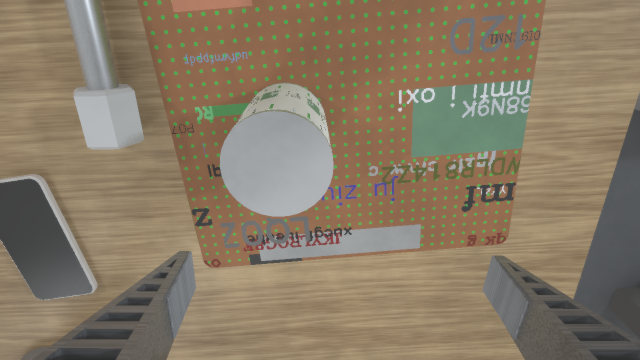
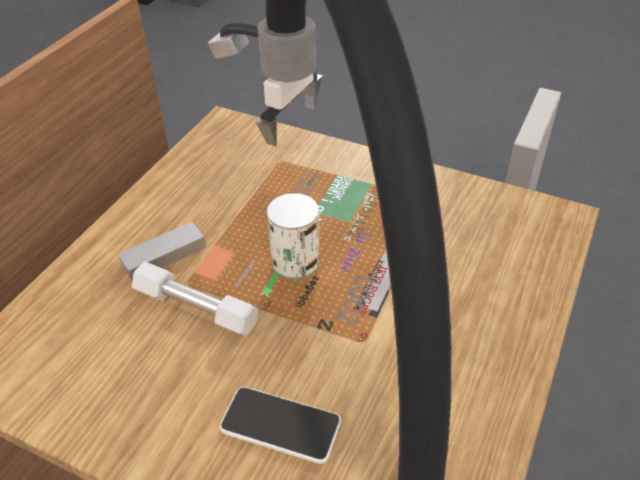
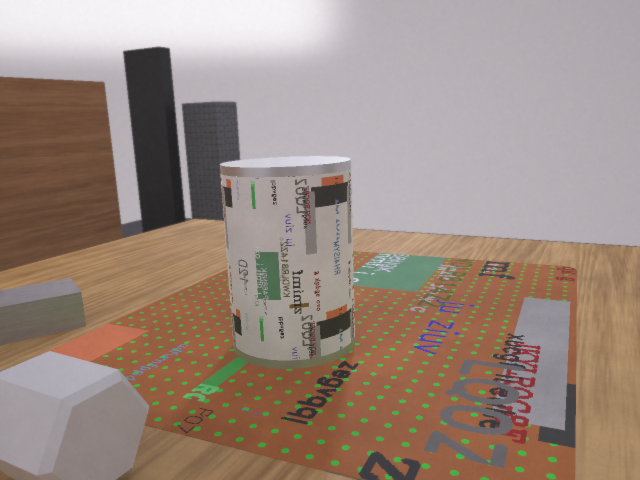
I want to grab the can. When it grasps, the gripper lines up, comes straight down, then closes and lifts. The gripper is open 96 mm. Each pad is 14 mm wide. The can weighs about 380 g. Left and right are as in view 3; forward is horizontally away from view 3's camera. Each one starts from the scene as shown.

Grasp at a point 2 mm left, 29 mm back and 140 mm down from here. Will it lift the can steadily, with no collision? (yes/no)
yes

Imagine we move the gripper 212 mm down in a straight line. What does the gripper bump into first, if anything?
The can

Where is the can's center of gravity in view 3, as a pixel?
[290, 254]
